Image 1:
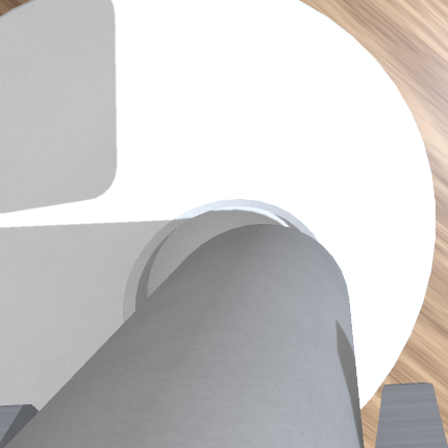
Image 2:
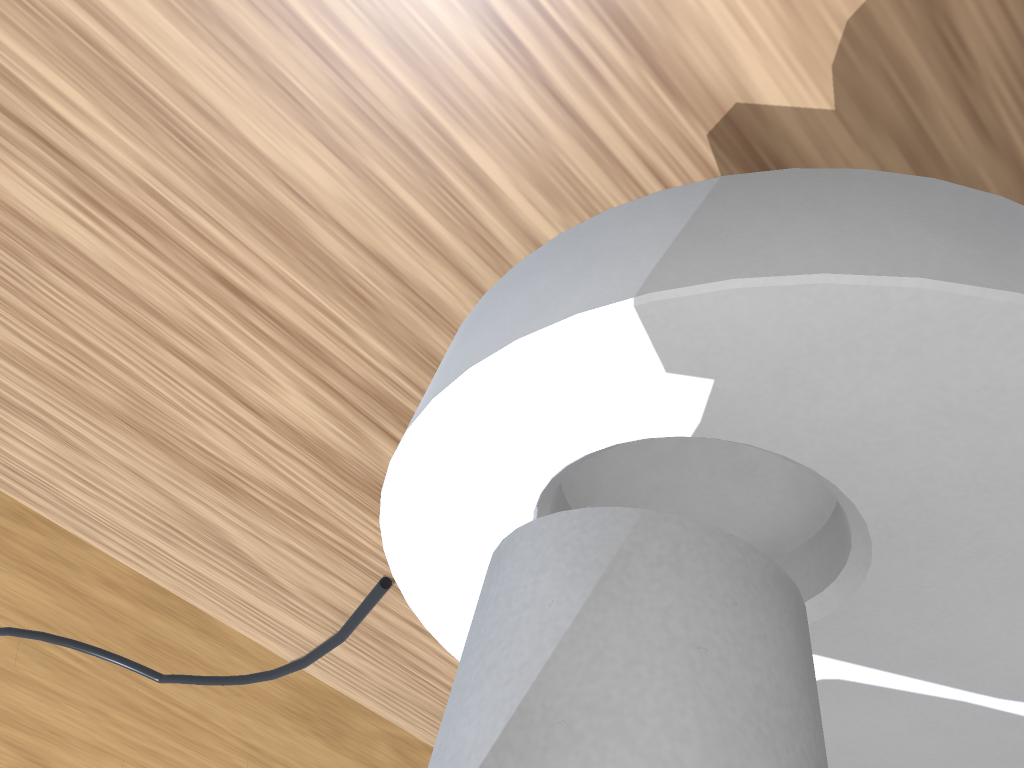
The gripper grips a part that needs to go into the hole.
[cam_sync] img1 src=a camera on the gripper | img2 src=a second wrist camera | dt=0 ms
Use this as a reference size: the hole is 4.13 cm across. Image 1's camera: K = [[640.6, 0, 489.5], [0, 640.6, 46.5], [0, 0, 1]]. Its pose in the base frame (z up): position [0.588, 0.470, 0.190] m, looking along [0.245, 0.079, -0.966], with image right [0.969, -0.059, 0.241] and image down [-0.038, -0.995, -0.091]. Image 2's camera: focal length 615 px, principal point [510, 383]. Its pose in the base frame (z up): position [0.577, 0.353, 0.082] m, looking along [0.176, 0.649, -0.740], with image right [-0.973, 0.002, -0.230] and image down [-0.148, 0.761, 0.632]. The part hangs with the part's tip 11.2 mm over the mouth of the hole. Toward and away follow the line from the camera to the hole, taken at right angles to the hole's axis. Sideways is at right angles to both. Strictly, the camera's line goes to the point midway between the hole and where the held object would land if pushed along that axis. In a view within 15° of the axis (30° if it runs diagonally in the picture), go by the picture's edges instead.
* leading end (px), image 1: [256, 316]
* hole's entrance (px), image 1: [231, 298]
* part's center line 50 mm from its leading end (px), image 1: [217, 428]
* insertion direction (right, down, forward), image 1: [-0.24, 0.09, 0.97]
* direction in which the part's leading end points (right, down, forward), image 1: [-0.24, 0.09, 0.97]
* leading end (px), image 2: [636, 607]
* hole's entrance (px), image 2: [689, 552]
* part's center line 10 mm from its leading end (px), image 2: [630, 685]
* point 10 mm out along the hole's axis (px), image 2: [688, 616]
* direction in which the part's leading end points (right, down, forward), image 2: [0.23, -0.63, 0.74]
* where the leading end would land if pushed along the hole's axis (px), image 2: [642, 536]
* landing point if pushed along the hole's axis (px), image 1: [262, 301]
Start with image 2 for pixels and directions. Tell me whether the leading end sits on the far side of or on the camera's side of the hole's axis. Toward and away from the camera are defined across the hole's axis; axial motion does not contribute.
camera's side
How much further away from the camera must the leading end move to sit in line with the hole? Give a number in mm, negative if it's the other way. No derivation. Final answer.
+2.4
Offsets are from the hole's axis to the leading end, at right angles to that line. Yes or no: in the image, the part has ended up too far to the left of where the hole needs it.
Yes
